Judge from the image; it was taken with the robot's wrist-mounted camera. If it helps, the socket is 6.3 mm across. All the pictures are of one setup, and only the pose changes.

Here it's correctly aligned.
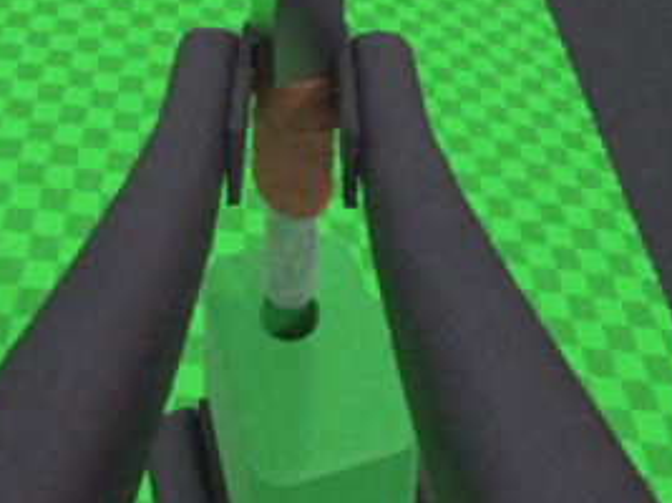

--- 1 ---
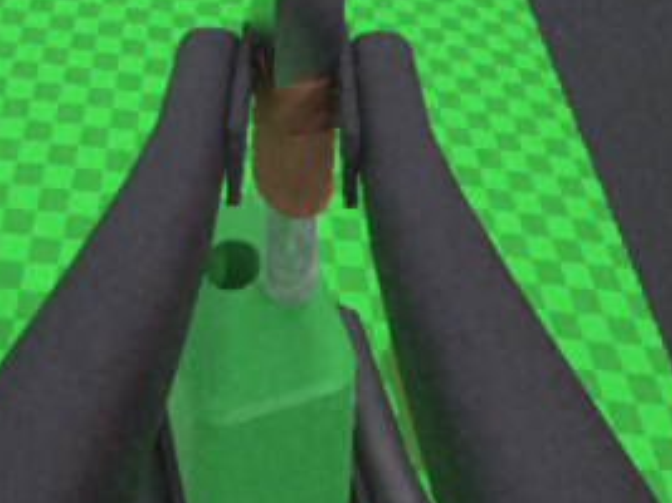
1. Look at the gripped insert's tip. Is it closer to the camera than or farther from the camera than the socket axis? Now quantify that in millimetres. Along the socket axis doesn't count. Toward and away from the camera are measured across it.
closer, 4 mm
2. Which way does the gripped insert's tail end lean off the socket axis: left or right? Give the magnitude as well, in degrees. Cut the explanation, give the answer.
0°
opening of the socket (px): (232, 263)
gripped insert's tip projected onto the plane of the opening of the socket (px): (289, 295)

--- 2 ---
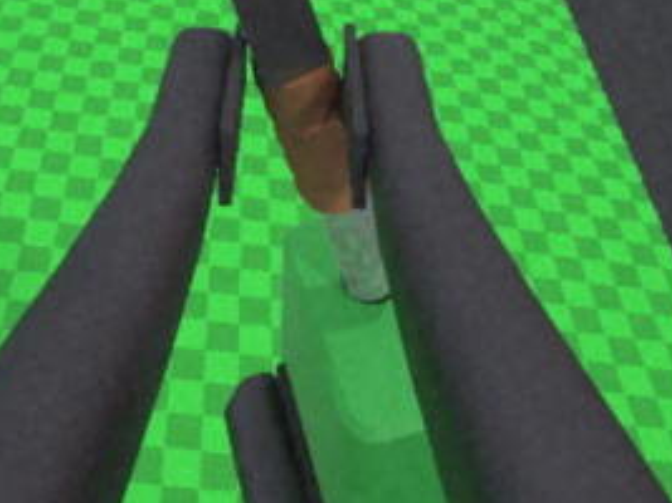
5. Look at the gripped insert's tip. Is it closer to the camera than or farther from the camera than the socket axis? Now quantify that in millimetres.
closer, 2 mm
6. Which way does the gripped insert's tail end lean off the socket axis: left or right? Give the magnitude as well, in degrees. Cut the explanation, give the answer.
left, 18°
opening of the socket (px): (370, 276)
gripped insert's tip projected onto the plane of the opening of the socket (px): (372, 295)

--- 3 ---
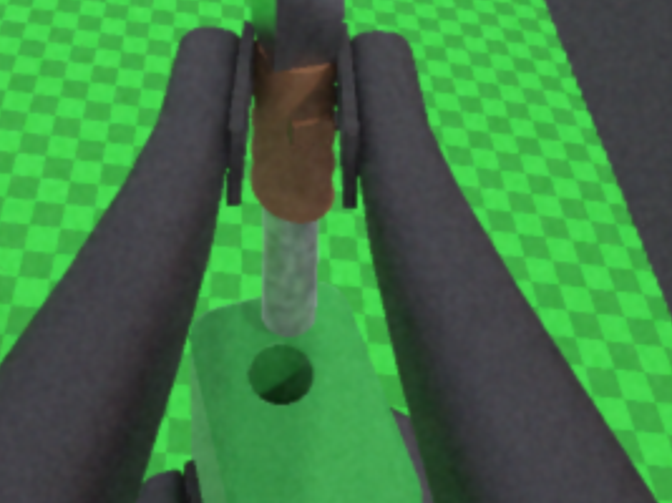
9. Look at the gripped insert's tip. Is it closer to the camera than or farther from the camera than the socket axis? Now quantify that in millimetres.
farther, 3 mm
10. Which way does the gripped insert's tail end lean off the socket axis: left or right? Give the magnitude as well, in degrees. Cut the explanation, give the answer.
0°
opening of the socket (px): (281, 372)
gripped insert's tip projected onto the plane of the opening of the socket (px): (288, 340)

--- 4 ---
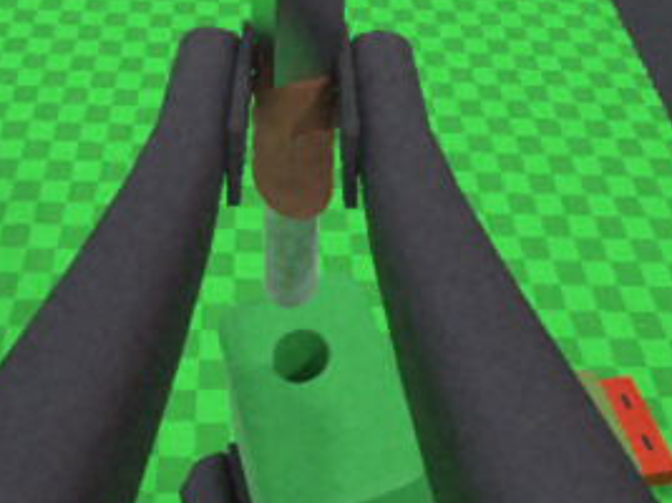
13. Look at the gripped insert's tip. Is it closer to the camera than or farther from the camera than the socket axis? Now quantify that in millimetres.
closer, 1 mm
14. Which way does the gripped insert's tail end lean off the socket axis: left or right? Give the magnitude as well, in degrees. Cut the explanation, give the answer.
right, 7°
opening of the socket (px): (300, 354)
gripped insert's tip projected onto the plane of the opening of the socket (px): (300, 367)

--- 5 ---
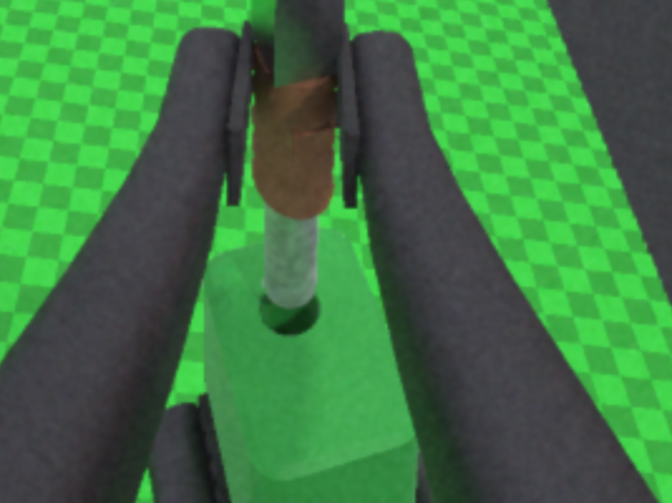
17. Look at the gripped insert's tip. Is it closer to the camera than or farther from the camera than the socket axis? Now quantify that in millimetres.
0 mm
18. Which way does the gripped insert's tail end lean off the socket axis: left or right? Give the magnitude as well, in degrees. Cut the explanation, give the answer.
0°
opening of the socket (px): (289, 307)
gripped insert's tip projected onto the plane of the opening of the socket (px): (289, 307)

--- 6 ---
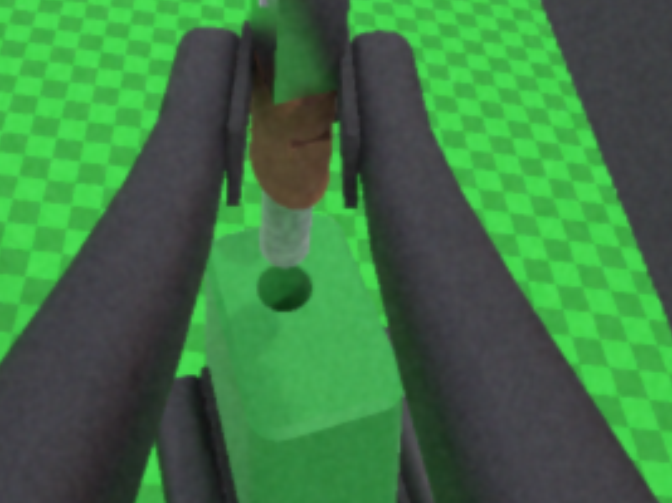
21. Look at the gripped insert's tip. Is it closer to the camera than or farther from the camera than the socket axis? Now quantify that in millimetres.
closer, 3 mm
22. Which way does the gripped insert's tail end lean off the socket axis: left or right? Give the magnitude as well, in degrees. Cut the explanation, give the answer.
right, 1°
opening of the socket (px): (284, 286)
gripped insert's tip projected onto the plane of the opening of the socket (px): (283, 310)

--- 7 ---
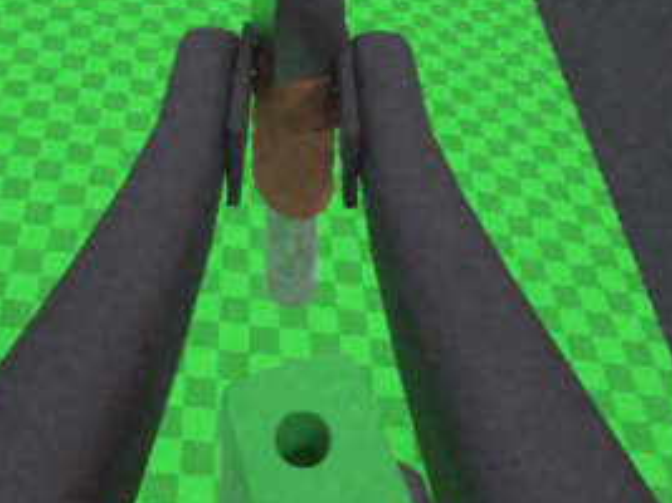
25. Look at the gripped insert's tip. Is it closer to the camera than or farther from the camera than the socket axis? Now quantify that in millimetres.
0 mm
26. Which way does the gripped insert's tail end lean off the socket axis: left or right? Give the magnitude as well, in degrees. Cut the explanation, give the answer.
0°
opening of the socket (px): (302, 437)
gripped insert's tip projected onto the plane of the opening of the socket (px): (286, 437)
